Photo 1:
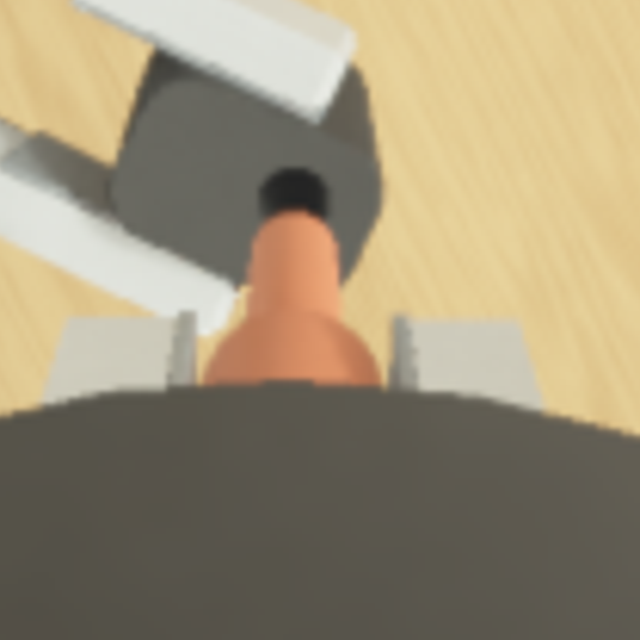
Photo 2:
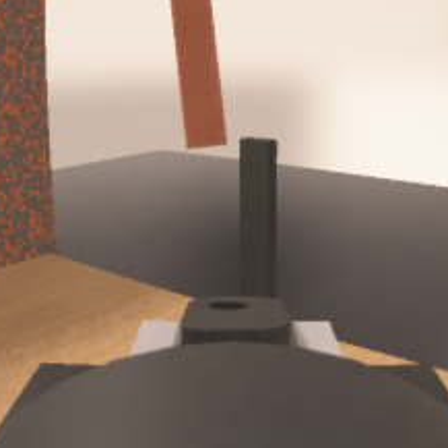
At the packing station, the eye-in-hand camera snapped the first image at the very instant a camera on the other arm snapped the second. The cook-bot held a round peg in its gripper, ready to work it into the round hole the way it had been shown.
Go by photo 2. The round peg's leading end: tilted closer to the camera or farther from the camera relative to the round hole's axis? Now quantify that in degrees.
Farther, 3 degrees
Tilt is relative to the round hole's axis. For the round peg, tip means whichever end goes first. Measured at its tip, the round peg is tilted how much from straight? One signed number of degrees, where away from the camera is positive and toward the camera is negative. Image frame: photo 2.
+3°
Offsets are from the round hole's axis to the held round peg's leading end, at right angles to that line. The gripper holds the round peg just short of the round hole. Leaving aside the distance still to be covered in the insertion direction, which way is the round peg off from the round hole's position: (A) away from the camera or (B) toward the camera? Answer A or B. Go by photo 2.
B
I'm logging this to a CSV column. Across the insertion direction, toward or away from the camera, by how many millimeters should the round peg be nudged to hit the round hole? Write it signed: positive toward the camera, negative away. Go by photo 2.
-2
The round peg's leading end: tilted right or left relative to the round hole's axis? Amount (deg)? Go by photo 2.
Right, 7 degrees
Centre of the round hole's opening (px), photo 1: (293, 202)
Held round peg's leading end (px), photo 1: (294, 255)
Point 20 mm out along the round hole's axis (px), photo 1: (294, 263)
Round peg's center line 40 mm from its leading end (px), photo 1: (292, 369)
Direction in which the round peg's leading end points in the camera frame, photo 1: [0.00, -0.09, 1.00]
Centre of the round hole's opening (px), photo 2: (228, 305)
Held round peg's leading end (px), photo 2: (206, 146)
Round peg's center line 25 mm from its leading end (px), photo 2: (192, 15)
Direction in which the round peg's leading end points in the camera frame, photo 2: [0.11, 0.98, 0.13]
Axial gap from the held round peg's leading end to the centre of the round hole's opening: 30 mm
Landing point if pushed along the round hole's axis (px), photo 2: (207, 307)
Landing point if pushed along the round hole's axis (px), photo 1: (293, 162)
